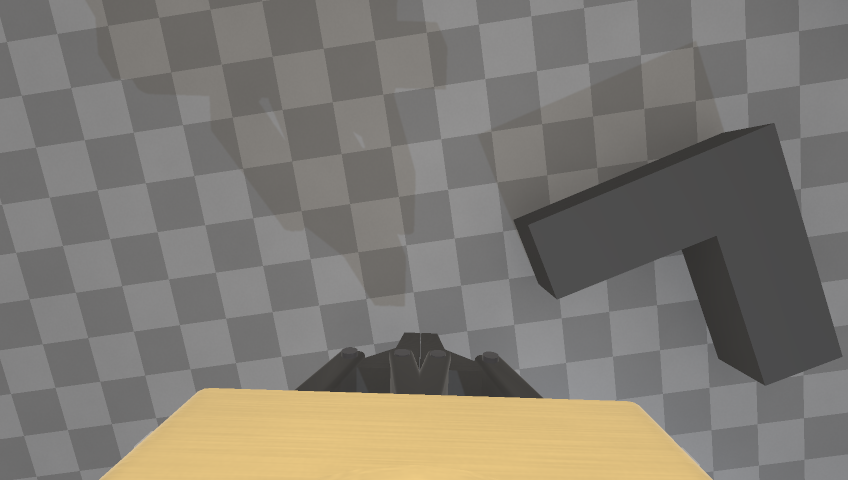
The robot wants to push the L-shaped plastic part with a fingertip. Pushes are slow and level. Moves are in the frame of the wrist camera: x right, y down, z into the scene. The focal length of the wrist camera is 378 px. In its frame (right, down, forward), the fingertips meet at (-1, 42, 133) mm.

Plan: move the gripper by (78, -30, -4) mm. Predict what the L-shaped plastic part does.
It slides along with almost no turn.

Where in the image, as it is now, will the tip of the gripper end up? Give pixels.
(648, 275)

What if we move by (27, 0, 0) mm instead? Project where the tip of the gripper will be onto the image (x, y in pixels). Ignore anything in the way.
(495, 359)

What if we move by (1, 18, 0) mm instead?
(423, 411)

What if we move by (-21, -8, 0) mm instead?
(360, 336)

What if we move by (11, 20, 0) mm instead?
(451, 417)
